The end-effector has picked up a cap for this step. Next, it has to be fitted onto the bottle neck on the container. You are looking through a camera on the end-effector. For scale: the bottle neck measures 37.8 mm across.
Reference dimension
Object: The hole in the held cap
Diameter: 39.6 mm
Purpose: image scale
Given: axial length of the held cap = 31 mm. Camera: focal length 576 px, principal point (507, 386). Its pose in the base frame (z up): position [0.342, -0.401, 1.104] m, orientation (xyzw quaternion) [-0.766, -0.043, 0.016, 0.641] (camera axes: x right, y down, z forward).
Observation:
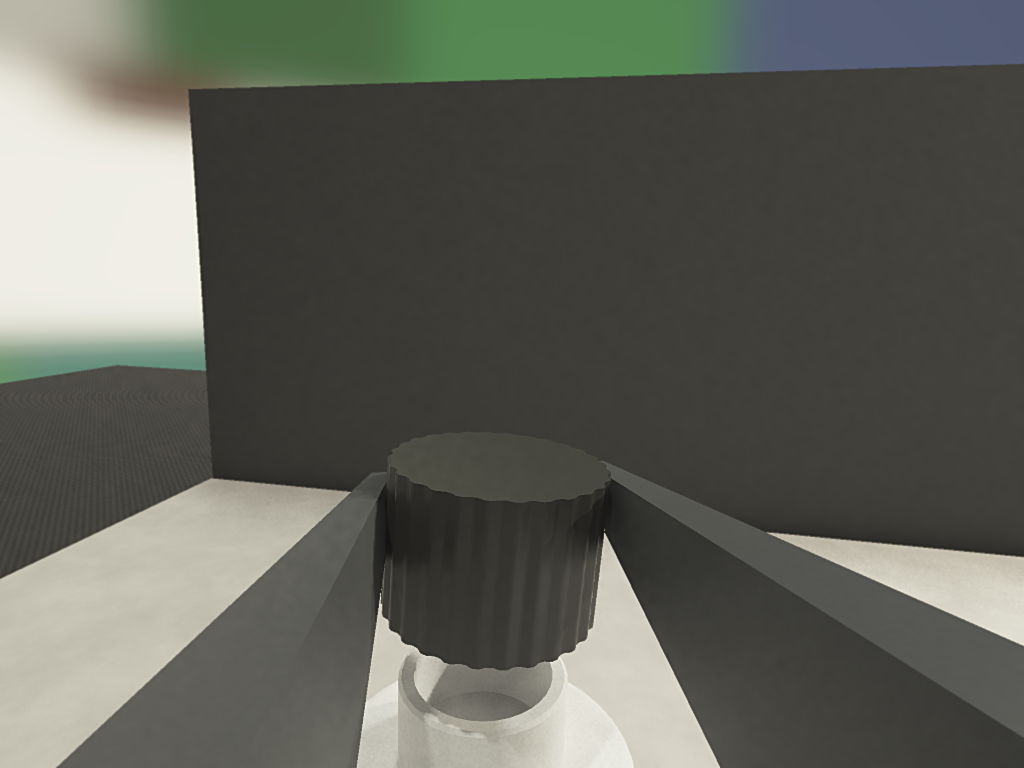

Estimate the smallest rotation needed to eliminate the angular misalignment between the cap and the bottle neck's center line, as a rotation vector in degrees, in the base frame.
[0, -3, 0]
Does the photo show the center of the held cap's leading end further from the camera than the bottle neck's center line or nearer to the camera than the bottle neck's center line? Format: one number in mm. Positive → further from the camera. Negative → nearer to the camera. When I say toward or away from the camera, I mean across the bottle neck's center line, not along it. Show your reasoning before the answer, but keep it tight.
Bottom at (488, 600), bottle neck at (483, 669)
Gap along the axis ≈ 19.9 mm
Pushed straight on, it lands at (486, 685)
Its miss has a component of 15.8 px nearer to the camera
Scale that way ≈ 3.07 px/mm
Offset = 15.8 / 3.07 = 5.1 mm
Final answer: -5.1
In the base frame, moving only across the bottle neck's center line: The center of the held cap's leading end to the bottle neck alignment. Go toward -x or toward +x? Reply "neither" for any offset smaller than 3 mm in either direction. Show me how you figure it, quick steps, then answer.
Move to the right ≈ -0.7 mm, along [0.99, 0.11, 0.00]
Move further from the camera ≈ 5.2 mm, along [-0.11, 0.99, 0.00]
x: -0.7 × 0.99 + 5.2 × -0.11 = -1.3 mm
Final answer: neither
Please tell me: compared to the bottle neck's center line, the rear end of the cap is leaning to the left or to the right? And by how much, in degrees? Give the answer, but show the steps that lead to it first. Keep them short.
Bottom at (488, 600)
30 mm back along its center line: (499, 463)
If it were straight, that would be at (491, 462)
The difference has a component of 8.0 px to the right
At about 5.0 px/mm, that's 8.0 / 5.0 = 1.6 mm
Its rear end leans asin(1.6 / 30) = 3° that way, so its bottom points to the left
Final answer: 3 degrees right
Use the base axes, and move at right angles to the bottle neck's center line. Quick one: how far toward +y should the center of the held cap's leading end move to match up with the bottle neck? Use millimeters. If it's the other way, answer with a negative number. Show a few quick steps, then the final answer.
Move to the right ≈ -0.7 mm, along [0.99, 0.11, 0.00]
Move further from the camera ≈ 5.2 mm, along [-0.11, 0.99, 0.00]
y: -0.7 × 0.11 + 5.2 × 0.99 = 5.1 mm
Final answer: 5.1
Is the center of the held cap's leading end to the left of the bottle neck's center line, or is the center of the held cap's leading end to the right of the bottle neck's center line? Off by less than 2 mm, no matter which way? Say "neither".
neither
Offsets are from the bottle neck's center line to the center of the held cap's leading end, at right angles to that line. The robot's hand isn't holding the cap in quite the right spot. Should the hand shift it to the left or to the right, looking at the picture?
It should shift it to the left.
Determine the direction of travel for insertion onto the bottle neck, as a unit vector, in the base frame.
[0.00, 0.00, -1.00]
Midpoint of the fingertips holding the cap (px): (489, 479)
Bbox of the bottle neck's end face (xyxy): [401, 623, 564, 731]
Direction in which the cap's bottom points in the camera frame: [-0.08, 0.98, 0.17]
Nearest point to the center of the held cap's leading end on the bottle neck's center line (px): (485, 587)
